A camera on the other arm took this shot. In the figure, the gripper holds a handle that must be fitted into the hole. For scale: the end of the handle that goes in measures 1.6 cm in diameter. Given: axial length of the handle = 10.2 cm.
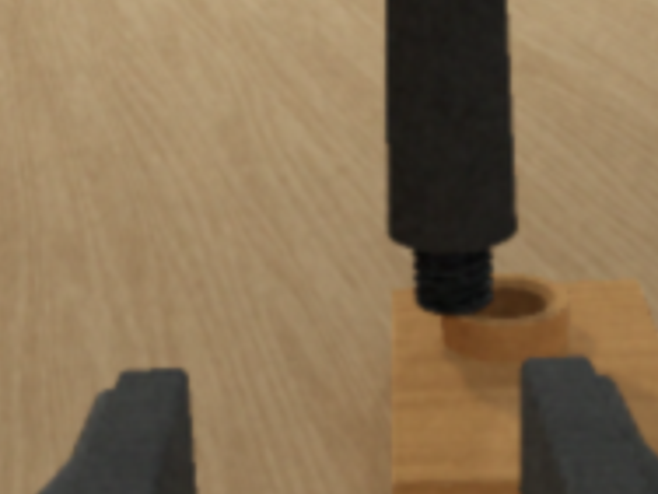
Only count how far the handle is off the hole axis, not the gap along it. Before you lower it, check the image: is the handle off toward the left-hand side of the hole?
Yes
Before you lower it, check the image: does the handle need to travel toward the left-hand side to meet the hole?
No
